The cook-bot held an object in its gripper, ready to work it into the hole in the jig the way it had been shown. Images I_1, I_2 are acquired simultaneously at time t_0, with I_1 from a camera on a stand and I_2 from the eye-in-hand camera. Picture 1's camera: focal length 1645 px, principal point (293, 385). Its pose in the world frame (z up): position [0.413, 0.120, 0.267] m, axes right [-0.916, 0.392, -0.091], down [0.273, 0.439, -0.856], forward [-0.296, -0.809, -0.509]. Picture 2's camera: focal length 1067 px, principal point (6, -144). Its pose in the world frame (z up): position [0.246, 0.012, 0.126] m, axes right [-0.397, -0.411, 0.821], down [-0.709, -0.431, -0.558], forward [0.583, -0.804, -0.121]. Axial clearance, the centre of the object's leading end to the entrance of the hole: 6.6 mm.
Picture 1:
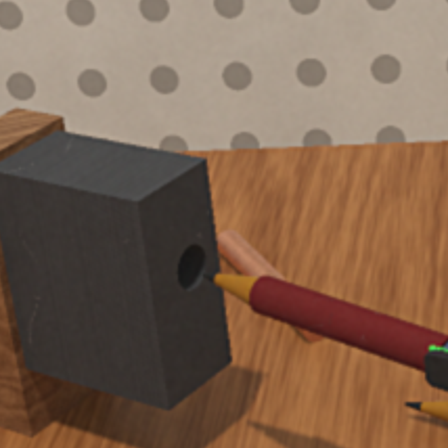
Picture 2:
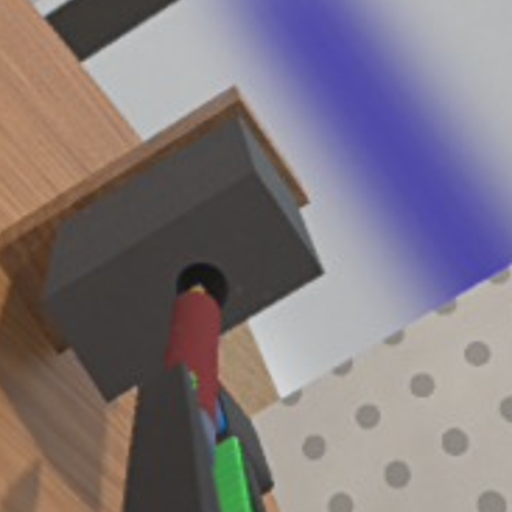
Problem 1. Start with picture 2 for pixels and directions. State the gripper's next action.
Tilt the object's back end 3° right and 8° away from the camera, pivoting on its leading end. Move the object 3.3 mm away from the camera. Then guide it straight in.
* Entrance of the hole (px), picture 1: (192, 267)
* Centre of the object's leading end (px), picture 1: (204, 274)
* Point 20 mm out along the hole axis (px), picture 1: (254, 281)
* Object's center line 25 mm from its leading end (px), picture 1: (274, 298)
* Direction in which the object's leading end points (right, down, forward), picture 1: [-0.73, -0.28, 0.62]
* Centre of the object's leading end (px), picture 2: (198, 286)
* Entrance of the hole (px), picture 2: (202, 288)
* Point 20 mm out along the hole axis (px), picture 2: (206, 327)
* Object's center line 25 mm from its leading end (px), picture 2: (195, 321)
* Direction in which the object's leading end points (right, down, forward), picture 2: [0.20, 0.11, 0.97]
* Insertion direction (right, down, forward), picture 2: [0.13, -0.02, 0.99]
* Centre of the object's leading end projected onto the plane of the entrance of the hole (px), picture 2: (197, 274)
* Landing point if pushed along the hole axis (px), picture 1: (184, 269)
